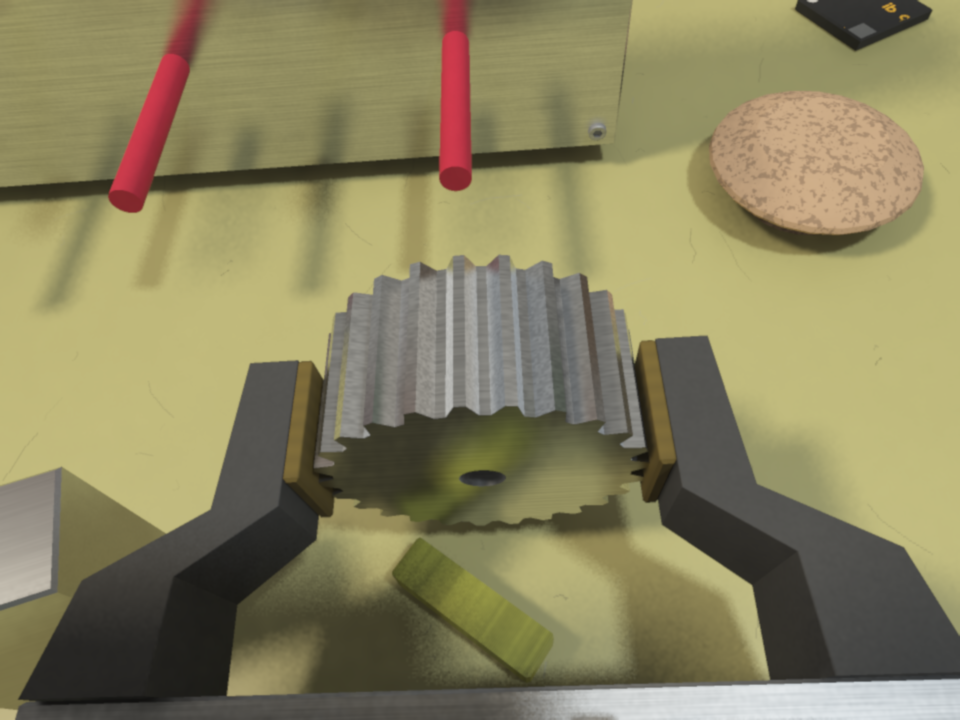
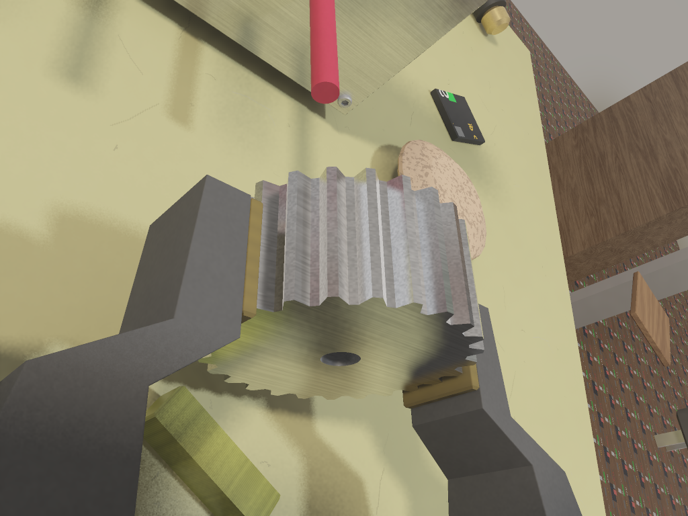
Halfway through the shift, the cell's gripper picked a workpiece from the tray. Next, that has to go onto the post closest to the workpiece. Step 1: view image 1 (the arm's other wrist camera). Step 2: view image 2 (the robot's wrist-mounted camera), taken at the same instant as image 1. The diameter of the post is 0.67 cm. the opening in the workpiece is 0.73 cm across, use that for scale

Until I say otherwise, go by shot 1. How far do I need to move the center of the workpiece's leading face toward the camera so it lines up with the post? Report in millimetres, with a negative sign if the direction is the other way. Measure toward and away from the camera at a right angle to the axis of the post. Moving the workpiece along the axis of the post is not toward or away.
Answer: 1.7

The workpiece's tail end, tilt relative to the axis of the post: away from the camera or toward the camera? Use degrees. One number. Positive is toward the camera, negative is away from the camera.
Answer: -2
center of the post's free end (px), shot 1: (455, 179)
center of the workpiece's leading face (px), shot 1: (479, 348)
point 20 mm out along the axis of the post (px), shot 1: (455, 253)
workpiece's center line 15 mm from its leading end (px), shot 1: (481, 427)
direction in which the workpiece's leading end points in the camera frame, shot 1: [-0.02, -0.86, 0.50]
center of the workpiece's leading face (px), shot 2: (338, 247)
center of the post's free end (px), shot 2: (325, 92)
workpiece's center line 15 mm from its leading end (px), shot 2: (339, 315)
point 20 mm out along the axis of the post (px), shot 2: (327, 158)
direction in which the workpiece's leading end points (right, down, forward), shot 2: [-0.02, -0.86, 0.50]
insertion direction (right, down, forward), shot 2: [-0.04, -0.85, 0.52]
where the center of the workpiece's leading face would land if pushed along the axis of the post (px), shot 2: (332, 106)
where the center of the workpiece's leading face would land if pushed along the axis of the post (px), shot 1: (475, 185)

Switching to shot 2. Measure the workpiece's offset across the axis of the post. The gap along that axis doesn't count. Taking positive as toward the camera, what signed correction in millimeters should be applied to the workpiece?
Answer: +4.2 mm

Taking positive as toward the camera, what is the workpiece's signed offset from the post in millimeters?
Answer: -4.2 mm
